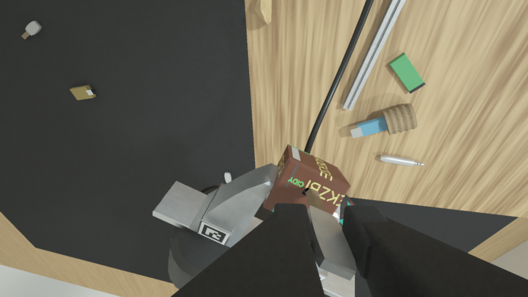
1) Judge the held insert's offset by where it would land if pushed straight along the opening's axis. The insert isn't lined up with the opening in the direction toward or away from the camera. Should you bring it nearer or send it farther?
Farther
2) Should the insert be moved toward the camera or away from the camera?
away from the camera
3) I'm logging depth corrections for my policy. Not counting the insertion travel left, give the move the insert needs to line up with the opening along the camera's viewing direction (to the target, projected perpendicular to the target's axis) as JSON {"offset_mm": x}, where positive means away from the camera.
{"offset_mm": 1.5}
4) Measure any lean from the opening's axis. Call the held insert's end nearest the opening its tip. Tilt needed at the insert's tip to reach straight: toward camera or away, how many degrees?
Away, 2°
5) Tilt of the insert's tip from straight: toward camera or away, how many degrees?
Toward, 2°
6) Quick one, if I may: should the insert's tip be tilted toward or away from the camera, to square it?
Away
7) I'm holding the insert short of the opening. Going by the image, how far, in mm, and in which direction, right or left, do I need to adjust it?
1.1 mm, left
